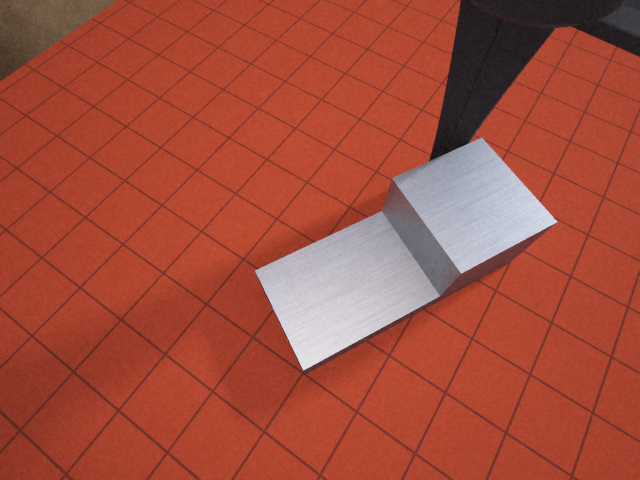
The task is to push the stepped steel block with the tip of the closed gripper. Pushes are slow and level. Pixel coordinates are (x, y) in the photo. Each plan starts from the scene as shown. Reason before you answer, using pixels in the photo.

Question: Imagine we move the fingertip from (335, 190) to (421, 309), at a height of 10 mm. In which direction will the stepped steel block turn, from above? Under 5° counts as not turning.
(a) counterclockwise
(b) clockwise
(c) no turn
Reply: Center of mass: (419, 245)
Looking along the push, its line passes 17 mm right of the center of mass.
Pushing on the right turns it counterclockwise.
Answer: a

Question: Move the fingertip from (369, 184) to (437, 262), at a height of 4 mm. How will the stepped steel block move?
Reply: Center of mass: (419, 245)
Looking along the push, its line passes 10 mm left of the center of mass.
Pushing on the left turns it clockwise.
Answer: It slides, and turns clockwise by about 25° (seen from above).

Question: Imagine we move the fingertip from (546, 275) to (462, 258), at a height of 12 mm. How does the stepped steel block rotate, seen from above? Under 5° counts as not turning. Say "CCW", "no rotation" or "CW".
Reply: Center of mass: (419, 245)
Looking along the push, its line passes 1 mm right of the center of mass.
The fingertip meets that side 50° from head-on, so it slides along it, and the force ends up right of the center of mass.
That turns it counterclockwise.
Answer: CCW

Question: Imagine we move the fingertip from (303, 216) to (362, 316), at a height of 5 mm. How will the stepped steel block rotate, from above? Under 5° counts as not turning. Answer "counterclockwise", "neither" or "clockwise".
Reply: Center of mass: (419, 245)
Looking along the push, its line passes 44 mm right of the center of mass.
Pushing on the right turns it counterclockwise.
Answer: counterclockwise

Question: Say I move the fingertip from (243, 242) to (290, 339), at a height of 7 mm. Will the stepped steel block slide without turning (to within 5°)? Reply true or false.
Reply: Center of mass: (419, 245)
Looking along the push, its line passes 83 mm right of the center of mass.
Pushing on the right turns it counterclockwise.
Answer: false
